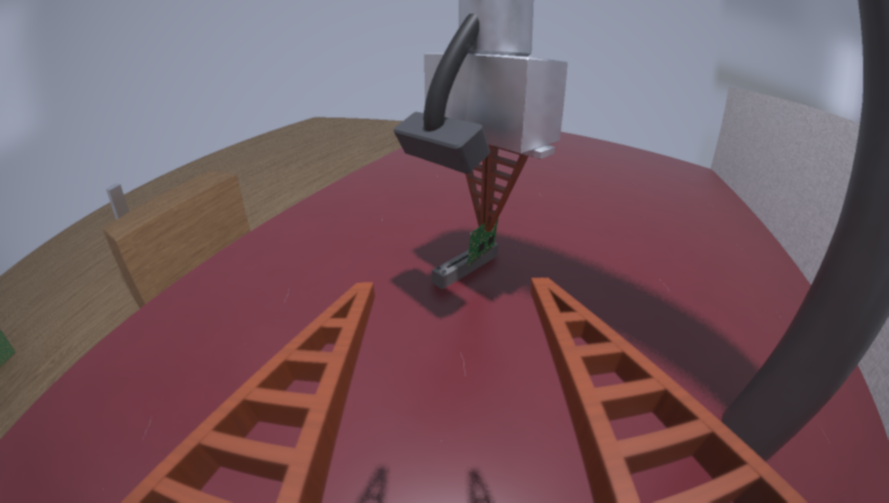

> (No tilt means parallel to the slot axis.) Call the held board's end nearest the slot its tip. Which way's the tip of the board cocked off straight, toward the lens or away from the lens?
Away

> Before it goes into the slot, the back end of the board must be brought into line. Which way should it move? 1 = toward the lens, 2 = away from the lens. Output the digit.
2

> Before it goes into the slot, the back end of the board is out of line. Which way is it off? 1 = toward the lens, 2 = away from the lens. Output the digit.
1

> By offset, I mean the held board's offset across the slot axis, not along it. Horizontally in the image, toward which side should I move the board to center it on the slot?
The left.

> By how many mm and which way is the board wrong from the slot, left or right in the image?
19 mm right
